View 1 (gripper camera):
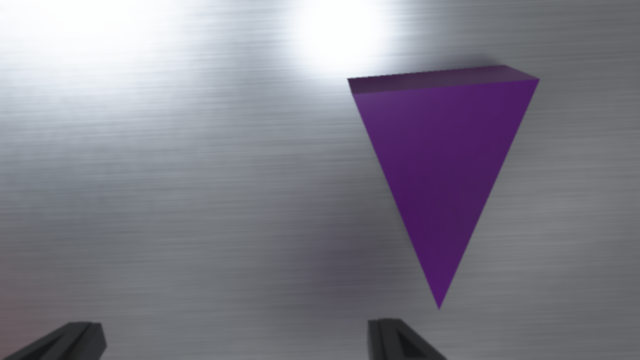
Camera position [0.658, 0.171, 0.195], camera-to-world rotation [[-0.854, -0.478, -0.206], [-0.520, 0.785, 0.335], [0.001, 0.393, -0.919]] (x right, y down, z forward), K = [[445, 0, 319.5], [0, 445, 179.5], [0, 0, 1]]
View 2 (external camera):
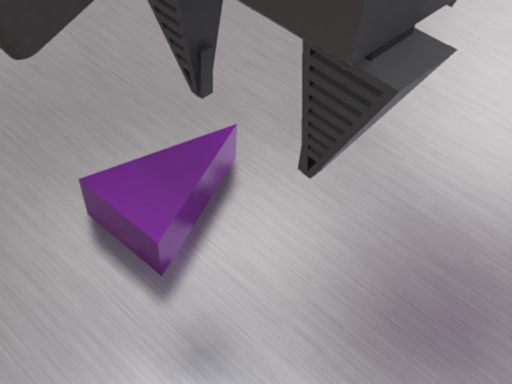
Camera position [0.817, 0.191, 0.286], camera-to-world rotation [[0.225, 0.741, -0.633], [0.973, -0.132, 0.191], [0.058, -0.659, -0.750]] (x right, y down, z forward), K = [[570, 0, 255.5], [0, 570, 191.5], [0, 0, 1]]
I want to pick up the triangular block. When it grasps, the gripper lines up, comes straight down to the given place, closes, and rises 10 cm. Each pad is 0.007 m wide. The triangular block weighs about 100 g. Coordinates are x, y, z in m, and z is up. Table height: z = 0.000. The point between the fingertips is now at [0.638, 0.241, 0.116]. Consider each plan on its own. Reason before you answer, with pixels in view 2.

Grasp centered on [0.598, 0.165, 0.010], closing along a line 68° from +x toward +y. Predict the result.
Open fingertips: [56, 222] and [152, 238]
Their height above the table: 0.010 m
Way in: a finger hits the triangular block at [151, 219].
Answer: A finger hits the triangular block on the way in.

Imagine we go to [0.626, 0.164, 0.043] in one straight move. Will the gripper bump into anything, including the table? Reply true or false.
Path of the gripper's tip: [252, 129] to [96, 234]
Height above the table: 0.116 m to 0.043 m
Nothing is in the way.
Answer: false
